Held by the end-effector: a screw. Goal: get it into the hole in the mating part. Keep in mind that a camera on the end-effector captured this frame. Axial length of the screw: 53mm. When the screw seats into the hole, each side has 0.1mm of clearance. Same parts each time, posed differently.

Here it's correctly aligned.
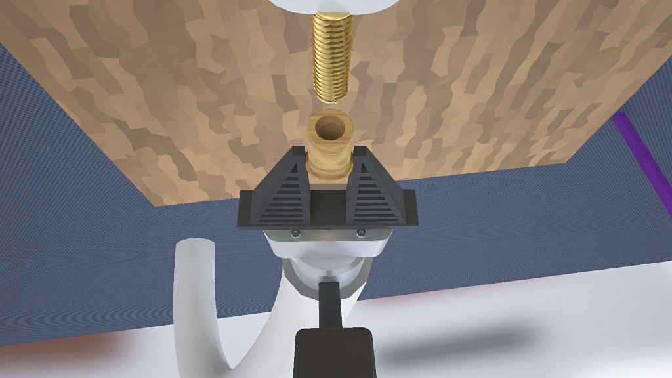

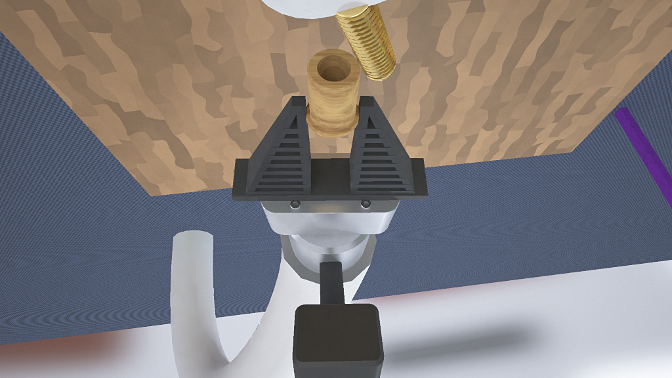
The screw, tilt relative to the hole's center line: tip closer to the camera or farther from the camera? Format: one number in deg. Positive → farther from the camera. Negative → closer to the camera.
14.1

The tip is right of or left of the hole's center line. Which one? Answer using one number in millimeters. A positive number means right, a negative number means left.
13.4

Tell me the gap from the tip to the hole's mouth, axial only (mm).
3.0

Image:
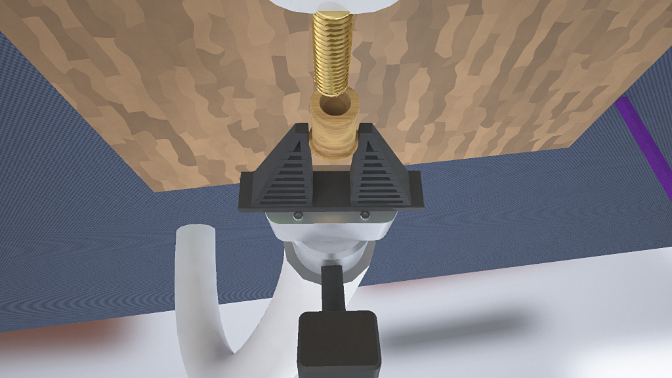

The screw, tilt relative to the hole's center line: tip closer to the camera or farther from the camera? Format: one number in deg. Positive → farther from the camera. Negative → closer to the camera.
2.5

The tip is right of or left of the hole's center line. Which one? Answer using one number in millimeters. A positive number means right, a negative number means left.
-1.4

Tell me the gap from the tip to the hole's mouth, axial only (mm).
11.1

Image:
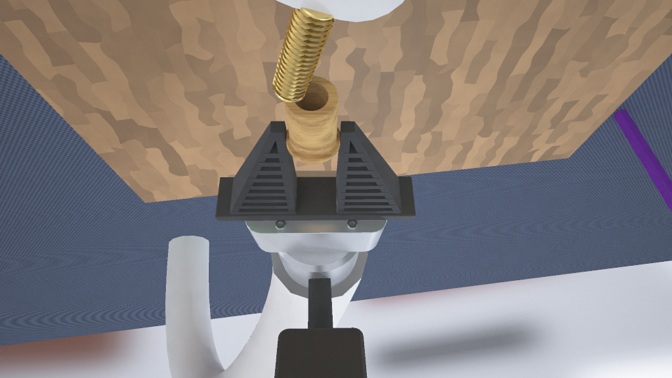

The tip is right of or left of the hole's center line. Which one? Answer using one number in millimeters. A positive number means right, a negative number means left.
-6.2

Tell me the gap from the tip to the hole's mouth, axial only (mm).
2.3
